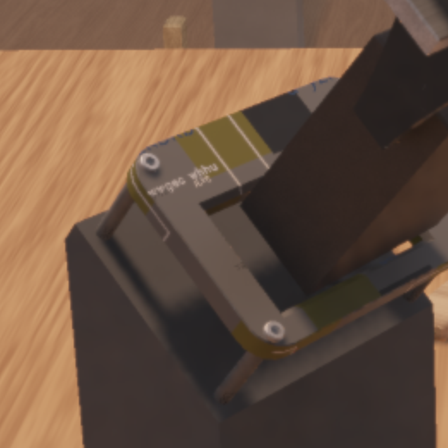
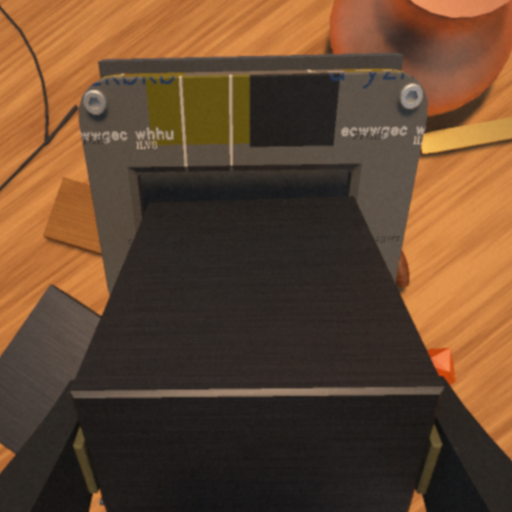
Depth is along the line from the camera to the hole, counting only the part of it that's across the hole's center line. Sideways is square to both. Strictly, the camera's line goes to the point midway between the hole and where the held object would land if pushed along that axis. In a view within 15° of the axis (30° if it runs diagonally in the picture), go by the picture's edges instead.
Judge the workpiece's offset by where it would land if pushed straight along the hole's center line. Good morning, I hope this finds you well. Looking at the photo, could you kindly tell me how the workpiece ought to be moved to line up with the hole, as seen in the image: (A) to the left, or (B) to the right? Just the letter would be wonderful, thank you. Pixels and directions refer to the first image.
A

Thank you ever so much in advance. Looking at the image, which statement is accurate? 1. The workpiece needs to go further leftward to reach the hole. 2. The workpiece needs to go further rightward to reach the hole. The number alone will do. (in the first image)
1

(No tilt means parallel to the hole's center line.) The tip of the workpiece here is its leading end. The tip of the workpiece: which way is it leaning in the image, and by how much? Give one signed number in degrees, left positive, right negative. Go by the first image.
1.6°

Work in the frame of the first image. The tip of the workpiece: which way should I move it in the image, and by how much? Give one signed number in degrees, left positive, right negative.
-1.6°
